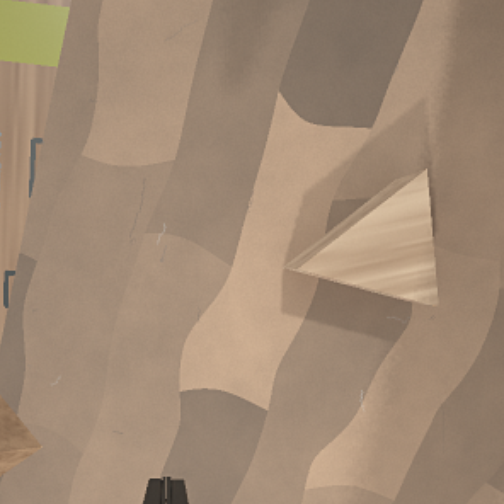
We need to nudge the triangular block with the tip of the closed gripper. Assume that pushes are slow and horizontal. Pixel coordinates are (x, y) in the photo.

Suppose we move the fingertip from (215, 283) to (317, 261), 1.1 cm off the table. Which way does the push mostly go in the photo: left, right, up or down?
right

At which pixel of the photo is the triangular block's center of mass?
(373, 250)

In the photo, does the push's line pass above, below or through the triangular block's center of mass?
Through it

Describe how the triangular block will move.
It slides along with almost no turn.
